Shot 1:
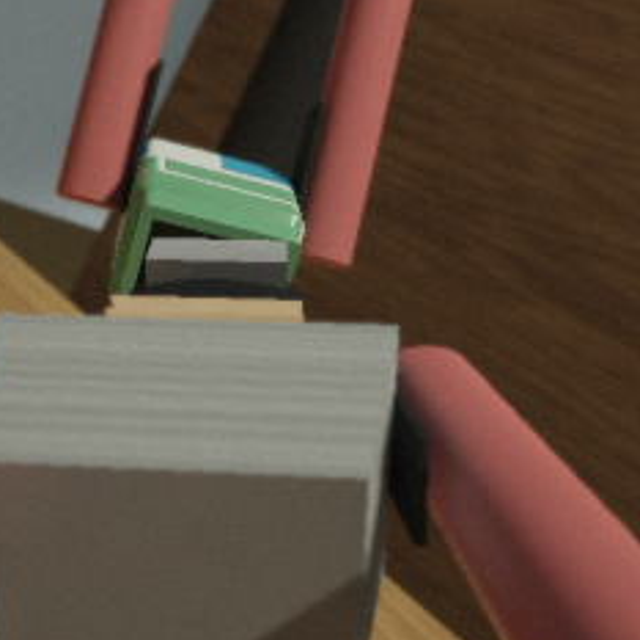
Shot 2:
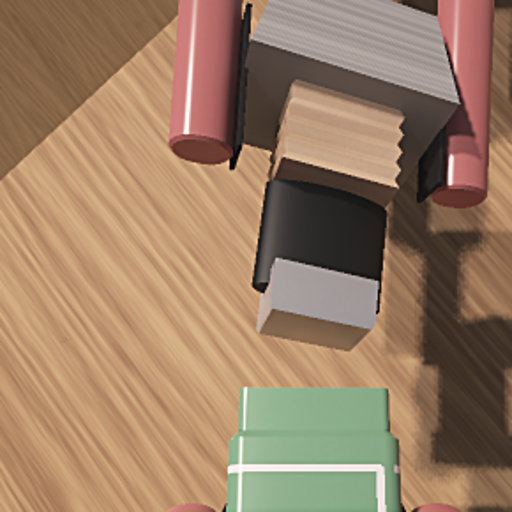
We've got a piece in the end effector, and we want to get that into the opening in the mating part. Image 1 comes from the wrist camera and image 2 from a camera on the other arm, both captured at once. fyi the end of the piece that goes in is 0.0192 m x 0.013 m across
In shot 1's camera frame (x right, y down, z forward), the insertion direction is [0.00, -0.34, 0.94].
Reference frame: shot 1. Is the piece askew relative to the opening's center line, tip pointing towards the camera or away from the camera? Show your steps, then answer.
Tip at (220, 279)
50 mm back along its center line: (189, 467)
If it were straight, that would be at (237, 483)
The difference has a component of 17.3 px towards the camera
At about 8.61 px/mm, that's 17.3 / 8.61 = 2.0 mm
Its back end leans asin(2.0 / 50) = 2° that way, so its tip points away from the camera
Answer: Away

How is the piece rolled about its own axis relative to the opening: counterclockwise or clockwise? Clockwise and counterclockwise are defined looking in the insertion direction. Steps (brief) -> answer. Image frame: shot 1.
Across its tip, its midline runs from (158, 278) to (282, 281)
Matched to the opening, that would run from (160, 262) to (280, 297)
So it's rolled about 16° counterclockwise
Answer: Counterclockwise

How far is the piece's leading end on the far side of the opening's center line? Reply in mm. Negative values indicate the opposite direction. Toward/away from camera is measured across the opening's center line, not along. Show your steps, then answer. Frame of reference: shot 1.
Shot 1: tip at (220, 279), opening at (206, 280)
Shot 2: tip at (313, 331), opening at (314, 404)
Let g be the gap along the axis, d the offset away from shot 1's camera, and s the offset to the right in shot 1
s ≈ 2.0 mm
In shot 1 it looks -0.1 mm out along the axis: 0.4 g + 0.91 d - 0.01 s = -0.1
In shot 2 it looks 13.3 mm out along the axis: 0.96 g - 0.27 d + 0.1 s = 13.3
Solving: g = 12.1 mm, d = -5.4 mm
Answer: -5.4

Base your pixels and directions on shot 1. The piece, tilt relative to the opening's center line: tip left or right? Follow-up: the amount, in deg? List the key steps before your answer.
Tip at (220, 279)
50 mm back along its center line: (189, 467)
If it were straight, that would be at (237, 483)
The difference has a component of 46.9 px left
At about 10.06 px/mm, that's 46.9 / 10.06 = 4.7 mm
Its back end leans asin(4.7 / 50) = 5° that way, so its tip points right
Answer: Right, 5 deg

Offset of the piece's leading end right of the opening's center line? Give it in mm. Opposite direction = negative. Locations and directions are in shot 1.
2.0

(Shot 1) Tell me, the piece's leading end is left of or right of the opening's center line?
Right
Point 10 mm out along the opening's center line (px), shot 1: (208, 307)
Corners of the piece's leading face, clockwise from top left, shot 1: (157, 238), (283, 241), (282, 320), (159, 316)
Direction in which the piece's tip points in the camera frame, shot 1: [0.10, -0.30, 0.95]
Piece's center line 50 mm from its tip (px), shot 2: (338, 104)
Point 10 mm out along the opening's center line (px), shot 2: (314, 354)
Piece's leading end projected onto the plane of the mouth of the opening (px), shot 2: (313, 394)
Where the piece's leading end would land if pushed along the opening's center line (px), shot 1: (217, 248)
